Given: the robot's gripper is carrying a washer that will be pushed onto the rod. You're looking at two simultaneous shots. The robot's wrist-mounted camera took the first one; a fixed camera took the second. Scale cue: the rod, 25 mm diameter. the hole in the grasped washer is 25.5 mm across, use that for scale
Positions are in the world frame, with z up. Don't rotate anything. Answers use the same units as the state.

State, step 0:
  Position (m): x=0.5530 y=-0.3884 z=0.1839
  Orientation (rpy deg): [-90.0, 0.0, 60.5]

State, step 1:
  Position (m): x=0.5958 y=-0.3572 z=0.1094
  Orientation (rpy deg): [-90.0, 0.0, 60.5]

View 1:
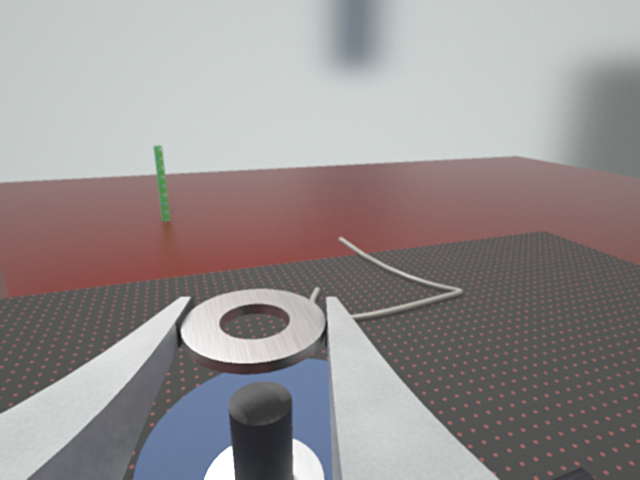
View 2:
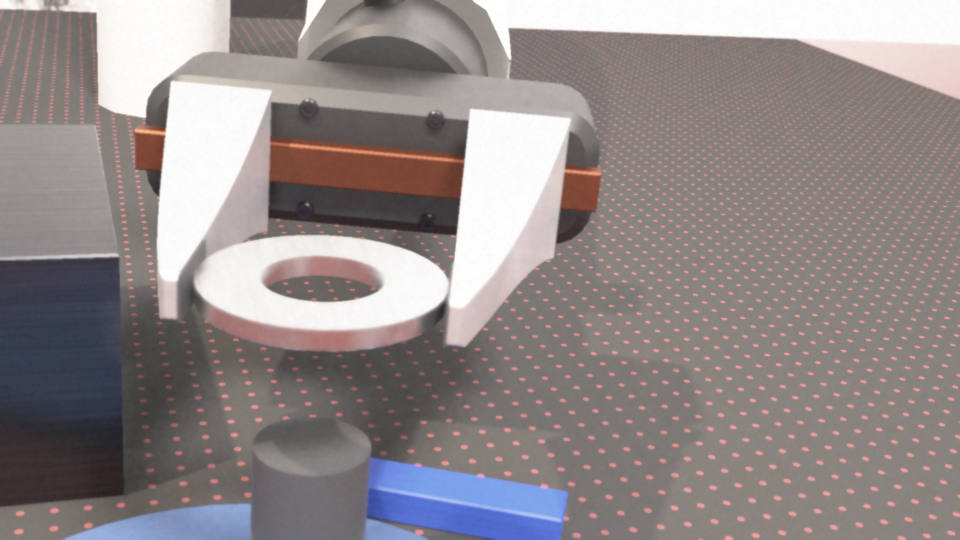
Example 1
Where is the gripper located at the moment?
x=0.5958 y=-0.3572 z=0.1094
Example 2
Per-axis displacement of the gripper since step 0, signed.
x=0.0428 y=0.0312 z=-0.0745
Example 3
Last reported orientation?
[-90.0, 0.0, 60.5]
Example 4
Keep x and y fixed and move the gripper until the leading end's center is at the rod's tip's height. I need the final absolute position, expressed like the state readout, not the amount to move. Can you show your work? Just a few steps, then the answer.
Now at x=0.5958 y=-0.3572 z=0.1094
Move by x=0.0000 y=0.0000 z=-0.0330
x: 0.5958 + 0.0000 = 0.5958
y: -0.3572 + 0.0000 = -0.3572
z: 0.1094 - 0.0330 = 0.0764
Answer: x=0.5958 y=-0.3572 z=0.0764
